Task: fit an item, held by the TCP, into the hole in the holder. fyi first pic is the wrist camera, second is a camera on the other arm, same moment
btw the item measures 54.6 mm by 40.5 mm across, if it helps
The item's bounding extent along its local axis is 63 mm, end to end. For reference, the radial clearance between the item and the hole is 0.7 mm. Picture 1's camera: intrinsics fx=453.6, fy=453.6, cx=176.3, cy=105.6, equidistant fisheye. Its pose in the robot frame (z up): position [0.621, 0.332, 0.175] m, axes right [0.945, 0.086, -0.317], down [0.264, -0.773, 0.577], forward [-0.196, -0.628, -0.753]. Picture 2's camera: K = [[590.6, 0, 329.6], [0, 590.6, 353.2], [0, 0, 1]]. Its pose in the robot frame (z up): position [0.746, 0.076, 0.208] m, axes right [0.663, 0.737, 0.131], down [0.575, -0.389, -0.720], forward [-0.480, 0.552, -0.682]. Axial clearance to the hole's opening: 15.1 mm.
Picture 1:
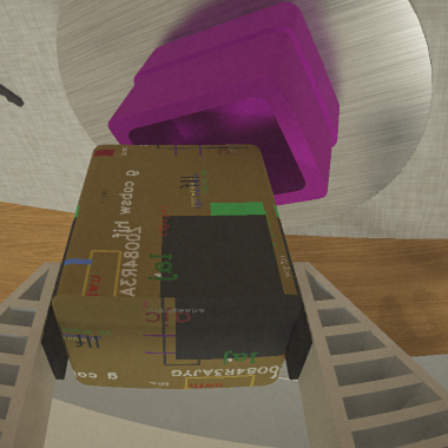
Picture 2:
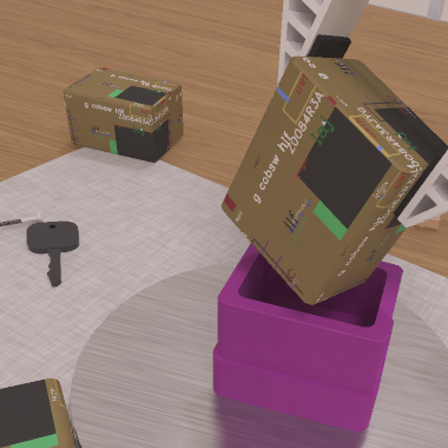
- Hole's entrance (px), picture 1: (215,160)
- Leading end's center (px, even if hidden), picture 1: (176,193)
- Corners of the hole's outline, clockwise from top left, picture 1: (124,131), (263,94), (308,189), (178,209)
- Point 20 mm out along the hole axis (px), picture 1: (199,201)
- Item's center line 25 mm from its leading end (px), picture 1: (176,244)
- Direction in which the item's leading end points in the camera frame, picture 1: [0.00, -0.45, 0.90]
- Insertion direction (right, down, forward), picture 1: [0.32, -0.58, 0.75]
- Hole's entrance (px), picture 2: (316,282)
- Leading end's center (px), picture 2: (295,245)
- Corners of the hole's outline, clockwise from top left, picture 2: (266,240), (389,270), (373,329), (234,295)
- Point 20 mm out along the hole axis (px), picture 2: (321,241)
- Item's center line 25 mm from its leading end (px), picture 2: (324,197)
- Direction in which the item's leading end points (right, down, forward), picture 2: [-0.48, 0.59, 0.65]
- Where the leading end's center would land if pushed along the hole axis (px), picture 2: (292,275)
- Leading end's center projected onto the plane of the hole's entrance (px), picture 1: (189,164)
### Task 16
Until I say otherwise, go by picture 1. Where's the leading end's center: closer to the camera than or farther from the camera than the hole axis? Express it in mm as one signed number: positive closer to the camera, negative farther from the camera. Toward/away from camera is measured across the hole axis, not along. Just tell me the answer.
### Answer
-7
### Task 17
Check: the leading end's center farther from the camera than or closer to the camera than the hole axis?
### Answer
Farther
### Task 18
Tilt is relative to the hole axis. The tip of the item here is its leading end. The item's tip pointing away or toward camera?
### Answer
away
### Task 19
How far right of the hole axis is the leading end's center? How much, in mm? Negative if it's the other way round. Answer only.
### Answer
-8
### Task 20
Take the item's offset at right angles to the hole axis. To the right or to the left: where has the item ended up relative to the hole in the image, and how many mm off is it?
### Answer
To the left, 8 mm
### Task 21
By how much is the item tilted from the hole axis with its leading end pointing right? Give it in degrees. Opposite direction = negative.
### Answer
-15
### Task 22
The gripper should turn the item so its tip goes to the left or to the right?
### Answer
So the tip goes to the right.
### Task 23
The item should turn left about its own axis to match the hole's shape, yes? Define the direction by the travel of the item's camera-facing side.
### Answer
Yes
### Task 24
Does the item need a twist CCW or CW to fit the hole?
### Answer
It needs a 28° twist CCW.
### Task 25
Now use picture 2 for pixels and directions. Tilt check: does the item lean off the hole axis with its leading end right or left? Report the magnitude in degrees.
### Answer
21° left
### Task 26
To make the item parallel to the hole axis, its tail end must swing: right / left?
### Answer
Left
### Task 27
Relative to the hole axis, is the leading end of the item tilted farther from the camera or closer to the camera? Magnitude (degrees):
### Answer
3° farther
